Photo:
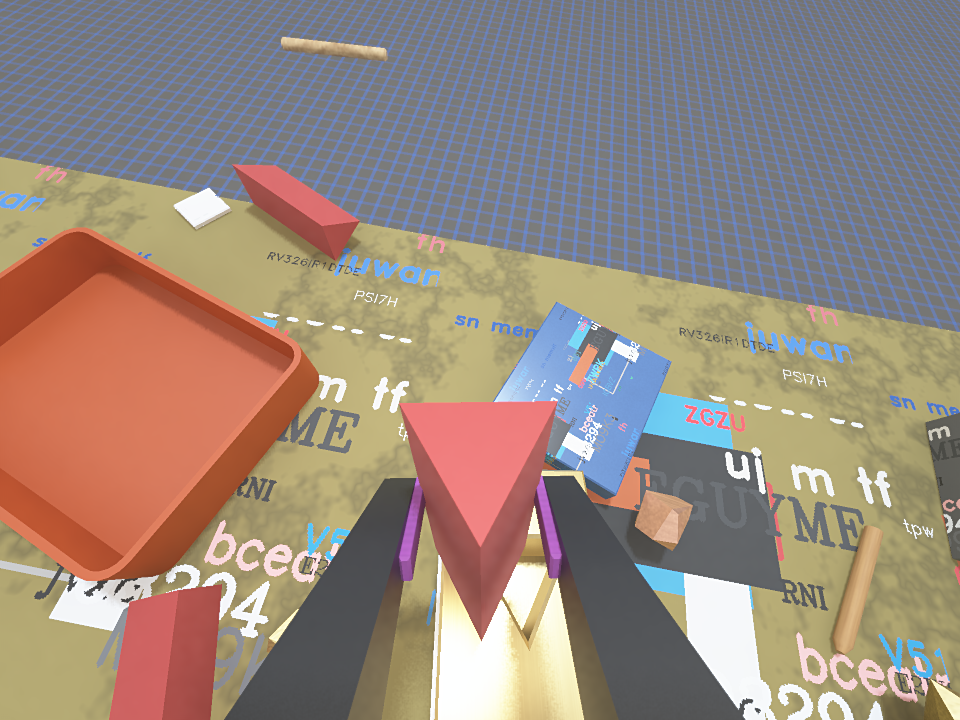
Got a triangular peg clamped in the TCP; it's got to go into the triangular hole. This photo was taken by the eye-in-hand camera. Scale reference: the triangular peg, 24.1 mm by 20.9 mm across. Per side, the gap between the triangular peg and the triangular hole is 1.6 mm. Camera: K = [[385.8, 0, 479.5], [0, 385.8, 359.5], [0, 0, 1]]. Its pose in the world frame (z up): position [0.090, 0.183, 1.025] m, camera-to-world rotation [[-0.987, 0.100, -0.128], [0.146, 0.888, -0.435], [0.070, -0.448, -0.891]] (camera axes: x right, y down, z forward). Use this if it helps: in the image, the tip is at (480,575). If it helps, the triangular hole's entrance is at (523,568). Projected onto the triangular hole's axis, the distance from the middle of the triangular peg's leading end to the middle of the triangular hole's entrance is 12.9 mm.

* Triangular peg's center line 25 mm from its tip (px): (480,540)
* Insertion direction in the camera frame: [-0.07, 0.63, 0.78]
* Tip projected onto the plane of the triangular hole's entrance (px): (477,584)
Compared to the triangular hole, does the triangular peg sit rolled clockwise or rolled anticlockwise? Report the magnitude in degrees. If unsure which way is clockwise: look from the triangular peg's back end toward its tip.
0.0°
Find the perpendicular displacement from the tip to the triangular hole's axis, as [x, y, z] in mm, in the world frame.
[-13.9, -1.8, -0.8]
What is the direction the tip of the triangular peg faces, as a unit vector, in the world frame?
[-0.03, 0.31, -0.95]
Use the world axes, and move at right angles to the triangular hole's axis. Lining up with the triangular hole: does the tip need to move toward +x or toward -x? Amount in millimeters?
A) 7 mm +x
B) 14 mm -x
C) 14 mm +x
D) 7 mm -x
B
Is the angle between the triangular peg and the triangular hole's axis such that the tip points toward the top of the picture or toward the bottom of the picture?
Down
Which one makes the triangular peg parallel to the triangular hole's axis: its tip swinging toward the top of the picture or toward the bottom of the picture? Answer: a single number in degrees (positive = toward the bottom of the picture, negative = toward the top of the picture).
-5.2
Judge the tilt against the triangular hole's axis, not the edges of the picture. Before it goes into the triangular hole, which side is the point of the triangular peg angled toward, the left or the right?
It's angled toward the right.
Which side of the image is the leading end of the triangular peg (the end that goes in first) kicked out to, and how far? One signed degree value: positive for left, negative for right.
-4.3°
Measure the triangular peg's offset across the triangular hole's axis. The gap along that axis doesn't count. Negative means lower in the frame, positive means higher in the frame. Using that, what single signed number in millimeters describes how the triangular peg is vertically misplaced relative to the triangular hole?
-4 mm
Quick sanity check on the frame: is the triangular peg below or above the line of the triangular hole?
Below
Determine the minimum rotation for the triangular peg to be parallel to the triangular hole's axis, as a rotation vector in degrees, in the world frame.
[-6, -3, -1]
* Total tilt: 6.7°
